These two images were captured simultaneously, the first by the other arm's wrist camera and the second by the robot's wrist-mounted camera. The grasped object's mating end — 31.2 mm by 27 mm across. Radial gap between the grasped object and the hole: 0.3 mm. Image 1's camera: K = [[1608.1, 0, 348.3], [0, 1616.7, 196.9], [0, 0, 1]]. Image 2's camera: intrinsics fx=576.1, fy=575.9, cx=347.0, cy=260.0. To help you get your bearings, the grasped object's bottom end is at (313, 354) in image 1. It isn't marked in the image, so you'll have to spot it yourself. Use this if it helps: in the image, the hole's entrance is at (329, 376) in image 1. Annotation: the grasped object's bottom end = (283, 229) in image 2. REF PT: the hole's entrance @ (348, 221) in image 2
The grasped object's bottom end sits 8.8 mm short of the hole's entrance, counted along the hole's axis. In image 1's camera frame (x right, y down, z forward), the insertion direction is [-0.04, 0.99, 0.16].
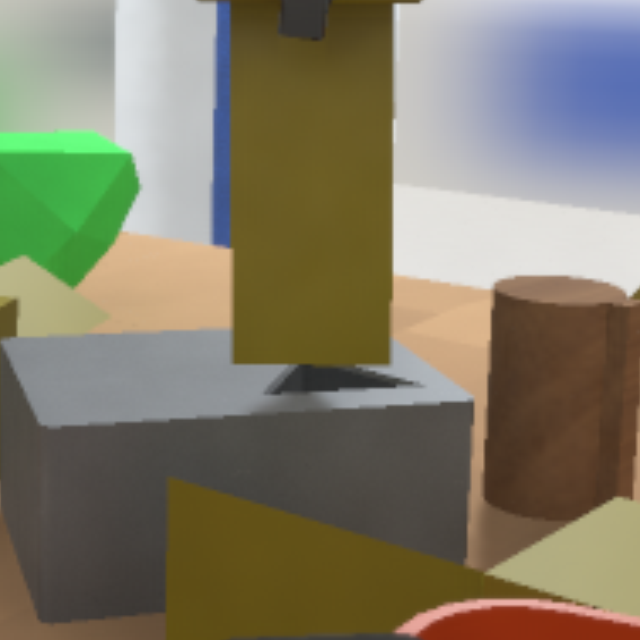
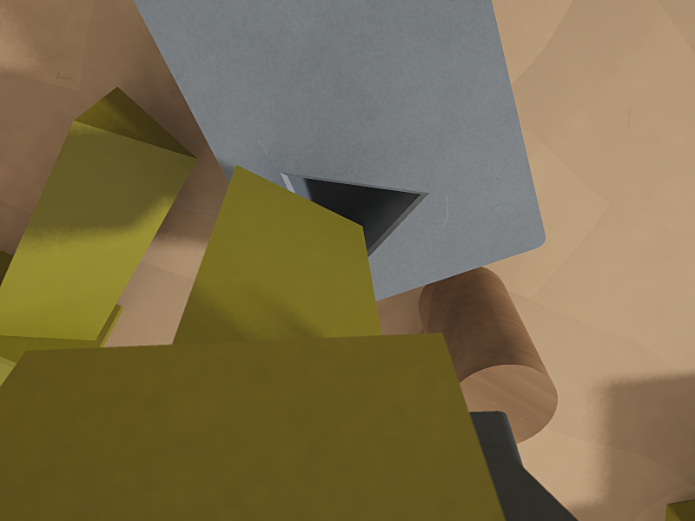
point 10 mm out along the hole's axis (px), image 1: (330, 330)
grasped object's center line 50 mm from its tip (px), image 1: (314, 104)
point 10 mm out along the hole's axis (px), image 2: (350, 241)
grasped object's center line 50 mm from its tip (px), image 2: (268, 370)
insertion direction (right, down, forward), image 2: [-0.03, -0.50, 0.86]
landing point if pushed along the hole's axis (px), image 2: (285, 212)
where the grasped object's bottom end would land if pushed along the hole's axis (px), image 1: (312, 396)
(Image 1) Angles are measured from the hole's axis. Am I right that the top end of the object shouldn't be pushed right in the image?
No
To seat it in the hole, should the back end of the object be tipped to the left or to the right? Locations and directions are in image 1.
right
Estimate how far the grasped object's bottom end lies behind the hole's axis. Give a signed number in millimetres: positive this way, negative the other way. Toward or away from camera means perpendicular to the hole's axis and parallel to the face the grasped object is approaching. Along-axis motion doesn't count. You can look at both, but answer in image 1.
-15
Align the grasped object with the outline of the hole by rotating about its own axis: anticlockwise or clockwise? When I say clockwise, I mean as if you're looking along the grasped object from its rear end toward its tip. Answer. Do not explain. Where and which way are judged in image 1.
anticlockwise
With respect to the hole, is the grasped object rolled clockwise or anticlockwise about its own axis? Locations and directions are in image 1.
clockwise
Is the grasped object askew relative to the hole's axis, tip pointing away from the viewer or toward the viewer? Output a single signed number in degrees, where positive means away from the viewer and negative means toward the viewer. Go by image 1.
-1.1
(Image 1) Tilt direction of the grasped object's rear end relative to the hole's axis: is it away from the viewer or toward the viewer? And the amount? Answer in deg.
away, 1.1°
